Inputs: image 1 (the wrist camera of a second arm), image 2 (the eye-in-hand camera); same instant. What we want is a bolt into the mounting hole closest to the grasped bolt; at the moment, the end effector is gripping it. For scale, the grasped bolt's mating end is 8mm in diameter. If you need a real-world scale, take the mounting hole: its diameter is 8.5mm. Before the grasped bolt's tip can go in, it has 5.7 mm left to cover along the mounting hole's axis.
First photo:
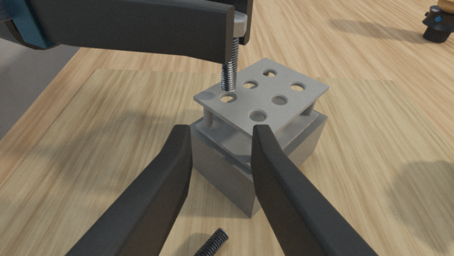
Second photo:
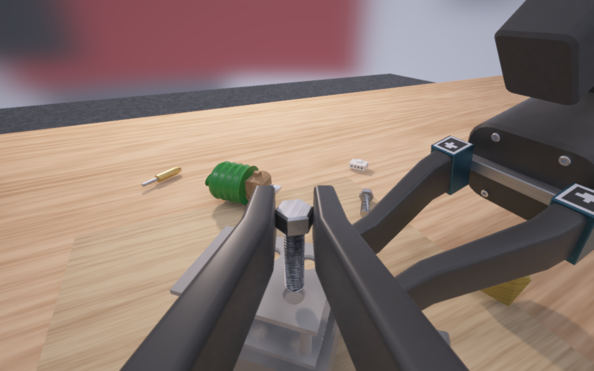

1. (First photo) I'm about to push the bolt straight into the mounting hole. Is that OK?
Yes. It's lined up and straight, so push it straight in.
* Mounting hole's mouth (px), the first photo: [228, 97]
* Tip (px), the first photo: [228, 88]
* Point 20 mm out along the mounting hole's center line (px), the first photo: [229, 64]
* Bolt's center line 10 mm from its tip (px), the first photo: [229, 71]
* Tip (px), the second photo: [294, 285]
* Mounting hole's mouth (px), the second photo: [294, 295]
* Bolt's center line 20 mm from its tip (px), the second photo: [294, 247]
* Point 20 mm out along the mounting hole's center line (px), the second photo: [294, 258]
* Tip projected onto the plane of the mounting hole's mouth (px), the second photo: [294, 295]
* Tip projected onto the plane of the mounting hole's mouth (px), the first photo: [228, 97]
